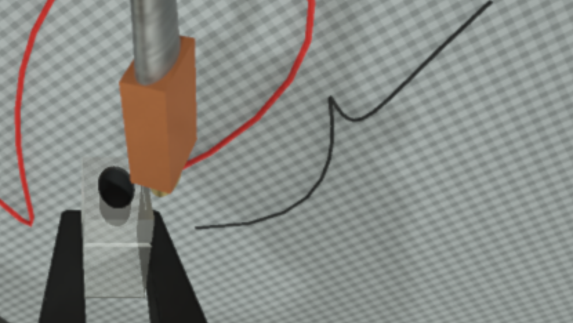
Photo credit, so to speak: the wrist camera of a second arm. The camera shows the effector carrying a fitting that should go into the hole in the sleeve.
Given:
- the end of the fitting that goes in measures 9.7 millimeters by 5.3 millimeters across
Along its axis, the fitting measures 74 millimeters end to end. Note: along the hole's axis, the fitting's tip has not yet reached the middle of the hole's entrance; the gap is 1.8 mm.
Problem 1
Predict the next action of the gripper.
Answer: Tilt the fitting's tail end 8 deg to the right and 6 deg further from the camera, pivoting on its leading end. Twist it 28 deg anticlockwise, as seen from its tail end. Shift the fitting 9 mm to the left and 2 mm nearer to the camera. Then slide it straight in.

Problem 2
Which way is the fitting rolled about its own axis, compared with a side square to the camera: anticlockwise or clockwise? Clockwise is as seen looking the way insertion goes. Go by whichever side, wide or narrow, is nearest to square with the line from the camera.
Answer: Clockwise
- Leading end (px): [166, 179]
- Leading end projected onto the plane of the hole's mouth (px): [165, 185]
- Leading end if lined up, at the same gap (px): [116, 179]
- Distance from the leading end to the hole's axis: 10 mm
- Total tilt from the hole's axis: 10 deg
